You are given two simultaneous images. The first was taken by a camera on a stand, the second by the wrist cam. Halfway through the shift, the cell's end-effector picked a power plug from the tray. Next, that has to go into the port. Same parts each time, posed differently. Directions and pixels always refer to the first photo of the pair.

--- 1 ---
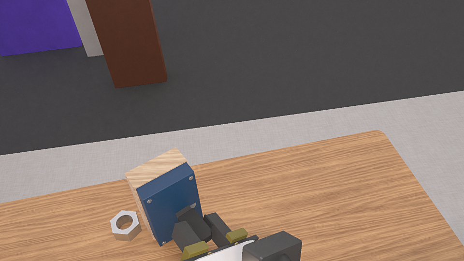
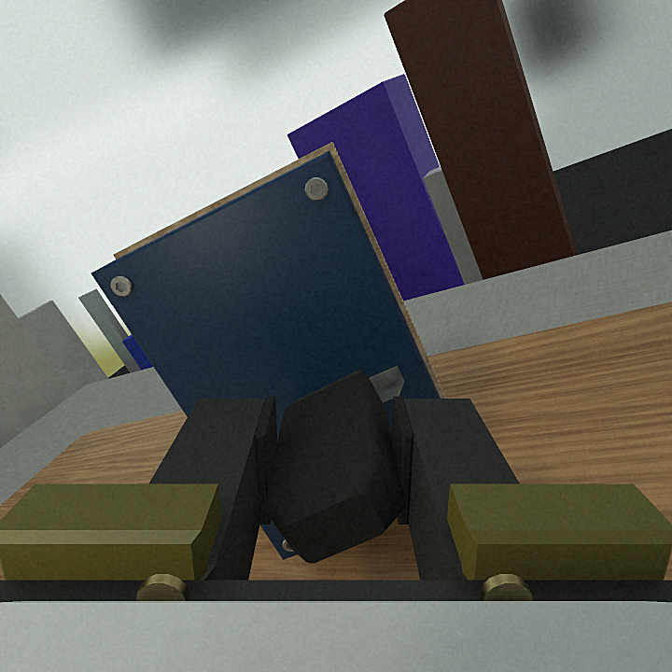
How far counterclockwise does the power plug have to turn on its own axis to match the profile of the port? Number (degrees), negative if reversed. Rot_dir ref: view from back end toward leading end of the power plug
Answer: -2
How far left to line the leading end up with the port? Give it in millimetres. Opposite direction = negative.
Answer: -7.1
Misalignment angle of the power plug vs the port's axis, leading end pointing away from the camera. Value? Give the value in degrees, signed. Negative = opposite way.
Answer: 2
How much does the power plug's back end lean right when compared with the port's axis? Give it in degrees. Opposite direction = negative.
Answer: 2
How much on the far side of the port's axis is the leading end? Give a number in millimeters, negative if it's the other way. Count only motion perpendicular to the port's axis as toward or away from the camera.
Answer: -4.7
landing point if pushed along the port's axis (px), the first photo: (182, 210)
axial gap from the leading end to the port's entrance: 0.5 mm

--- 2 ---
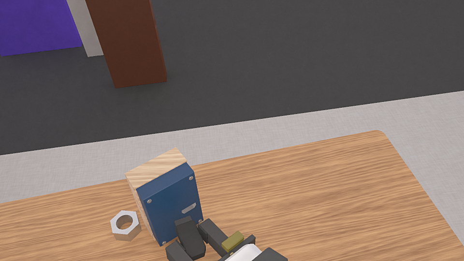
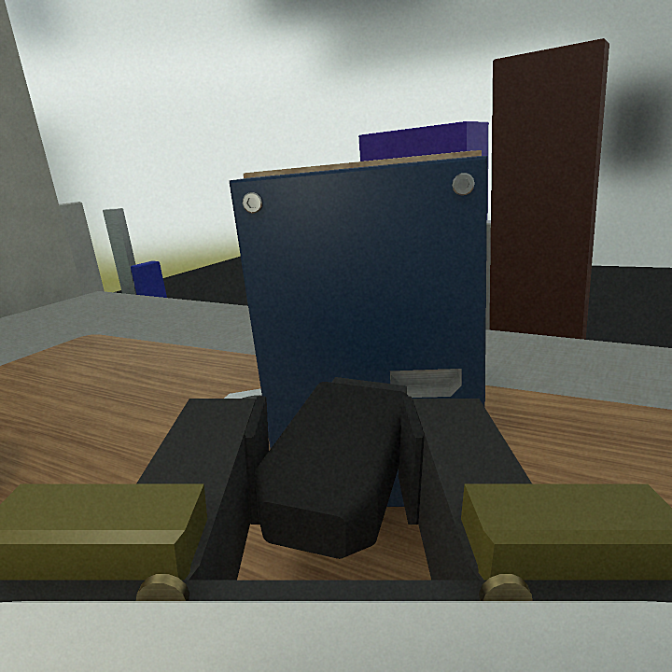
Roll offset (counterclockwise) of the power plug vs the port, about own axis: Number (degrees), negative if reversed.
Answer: -5
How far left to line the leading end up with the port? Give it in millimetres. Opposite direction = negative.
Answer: -13.1
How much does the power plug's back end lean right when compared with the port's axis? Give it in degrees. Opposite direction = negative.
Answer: -10
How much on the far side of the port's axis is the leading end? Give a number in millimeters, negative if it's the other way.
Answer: -5.1
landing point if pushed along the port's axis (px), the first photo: (178, 213)
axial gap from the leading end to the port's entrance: 10.2 mm
